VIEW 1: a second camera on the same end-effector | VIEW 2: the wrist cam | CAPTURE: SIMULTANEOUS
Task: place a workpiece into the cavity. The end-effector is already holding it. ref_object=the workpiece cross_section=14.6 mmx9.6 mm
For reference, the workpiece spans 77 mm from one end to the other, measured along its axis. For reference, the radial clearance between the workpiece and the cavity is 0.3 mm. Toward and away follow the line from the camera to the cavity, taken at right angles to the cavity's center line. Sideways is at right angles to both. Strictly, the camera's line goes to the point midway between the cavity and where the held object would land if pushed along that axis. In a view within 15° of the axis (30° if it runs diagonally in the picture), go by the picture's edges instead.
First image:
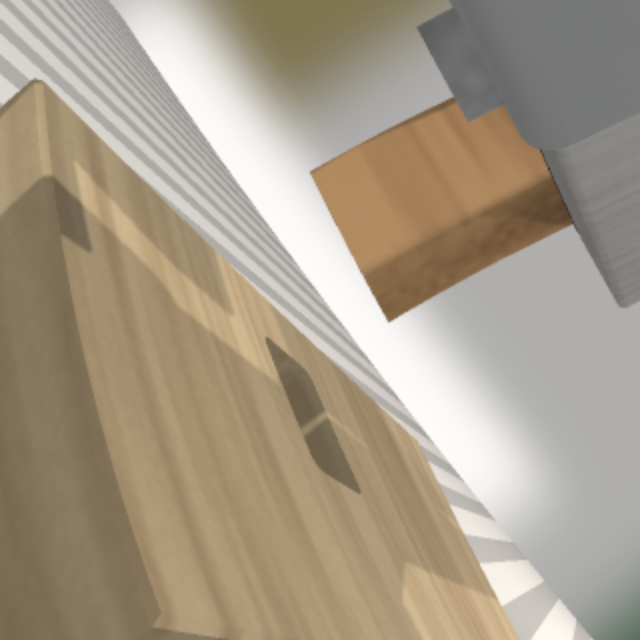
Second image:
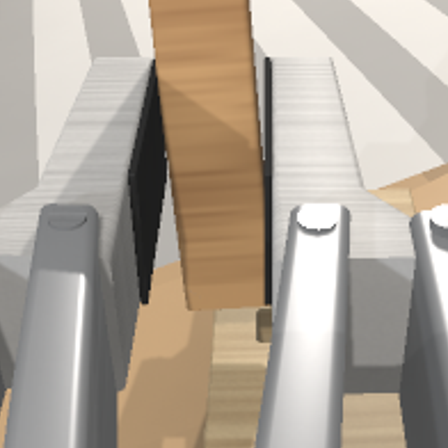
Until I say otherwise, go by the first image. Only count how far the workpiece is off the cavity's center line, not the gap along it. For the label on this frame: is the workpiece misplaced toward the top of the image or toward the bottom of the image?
Top
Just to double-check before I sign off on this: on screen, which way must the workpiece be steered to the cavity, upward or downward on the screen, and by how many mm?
Downward, 12 mm
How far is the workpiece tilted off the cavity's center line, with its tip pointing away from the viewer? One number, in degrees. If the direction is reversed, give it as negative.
-6
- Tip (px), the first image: (347, 246)
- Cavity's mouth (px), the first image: (312, 415)
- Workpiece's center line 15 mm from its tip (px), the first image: (493, 168)
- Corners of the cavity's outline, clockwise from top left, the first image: (261, 331), (309, 373), (364, 497), (316, 467)
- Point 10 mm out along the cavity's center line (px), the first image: (404, 355)
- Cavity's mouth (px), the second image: (298, 324)
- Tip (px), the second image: (230, 294)
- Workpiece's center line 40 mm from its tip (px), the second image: (207, 70)
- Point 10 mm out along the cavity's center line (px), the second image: (297, 279)
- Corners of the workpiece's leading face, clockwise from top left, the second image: (190, 282), (273, 277), (273, 306), (186, 311)
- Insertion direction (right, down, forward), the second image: [0.04, 0.89, 0.45]
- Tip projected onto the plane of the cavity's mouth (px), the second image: (234, 339)
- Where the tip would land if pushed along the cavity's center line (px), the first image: (256, 307)
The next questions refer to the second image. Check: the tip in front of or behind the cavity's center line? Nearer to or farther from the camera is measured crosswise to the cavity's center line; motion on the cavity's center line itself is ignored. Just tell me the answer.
In front
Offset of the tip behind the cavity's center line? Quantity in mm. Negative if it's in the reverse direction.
-4
